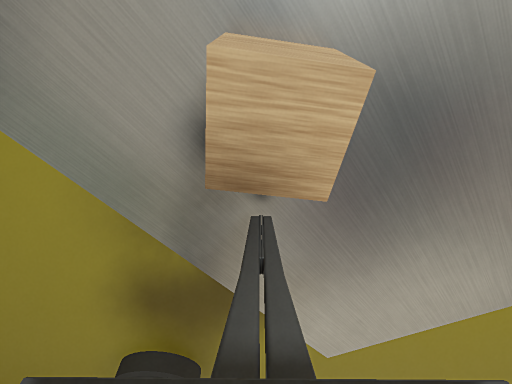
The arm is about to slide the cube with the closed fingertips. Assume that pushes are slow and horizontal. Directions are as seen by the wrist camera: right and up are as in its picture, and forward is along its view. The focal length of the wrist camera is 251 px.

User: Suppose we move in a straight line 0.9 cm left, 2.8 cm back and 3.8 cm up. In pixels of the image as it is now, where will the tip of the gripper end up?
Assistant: [242, 140]

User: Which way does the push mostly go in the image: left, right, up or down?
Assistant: up

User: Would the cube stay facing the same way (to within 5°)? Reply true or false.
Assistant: false
